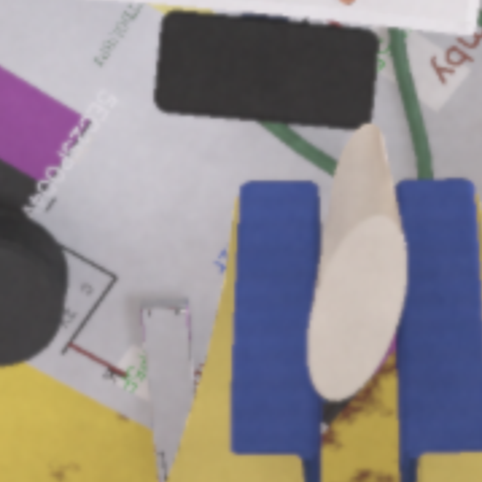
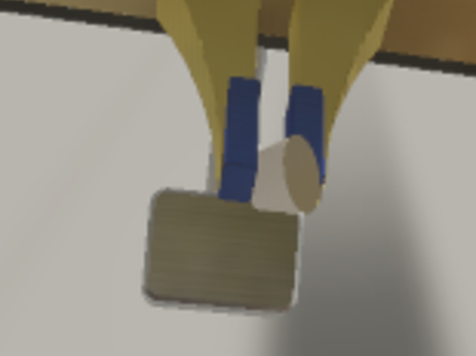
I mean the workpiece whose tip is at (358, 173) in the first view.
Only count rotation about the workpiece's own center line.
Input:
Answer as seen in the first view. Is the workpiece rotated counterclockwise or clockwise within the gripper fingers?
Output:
Clockwise
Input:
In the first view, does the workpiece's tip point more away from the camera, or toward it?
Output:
Away
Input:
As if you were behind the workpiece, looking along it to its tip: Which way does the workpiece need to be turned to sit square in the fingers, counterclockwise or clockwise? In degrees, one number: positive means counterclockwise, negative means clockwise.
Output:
17
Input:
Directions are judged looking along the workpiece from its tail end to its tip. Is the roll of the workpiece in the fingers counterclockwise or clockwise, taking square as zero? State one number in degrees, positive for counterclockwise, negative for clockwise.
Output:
-17
